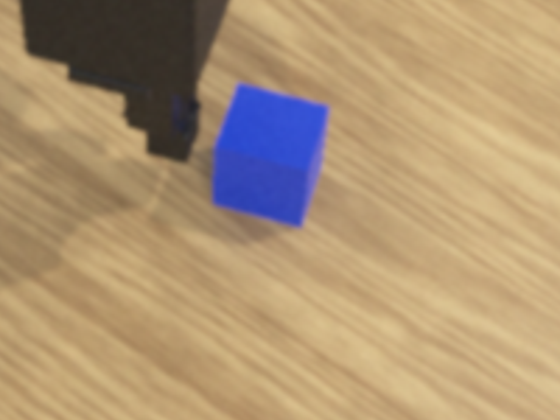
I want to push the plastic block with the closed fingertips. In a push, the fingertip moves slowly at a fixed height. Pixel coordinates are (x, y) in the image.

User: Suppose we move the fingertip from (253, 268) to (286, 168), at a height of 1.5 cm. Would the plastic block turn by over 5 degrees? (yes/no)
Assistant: yes
